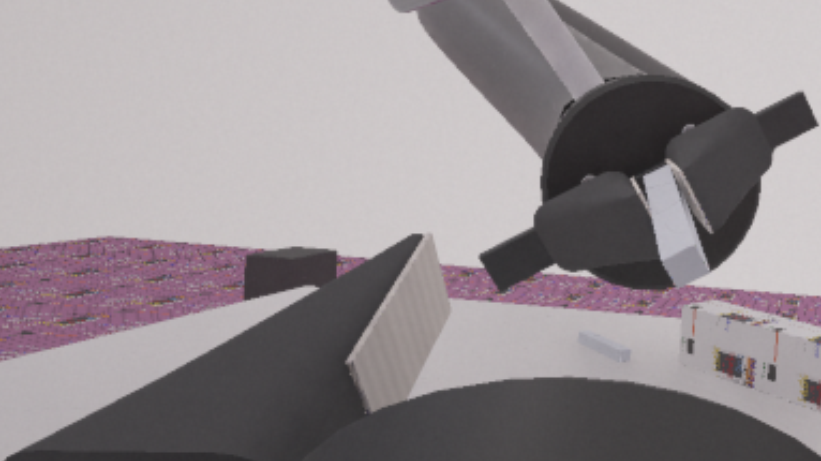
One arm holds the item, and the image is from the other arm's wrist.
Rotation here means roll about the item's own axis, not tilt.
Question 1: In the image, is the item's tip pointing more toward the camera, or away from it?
Toward
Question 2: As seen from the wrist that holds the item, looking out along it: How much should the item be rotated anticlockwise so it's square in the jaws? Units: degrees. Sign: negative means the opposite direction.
1
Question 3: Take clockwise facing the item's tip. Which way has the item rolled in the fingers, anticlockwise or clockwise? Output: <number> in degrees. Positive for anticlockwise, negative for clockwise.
1
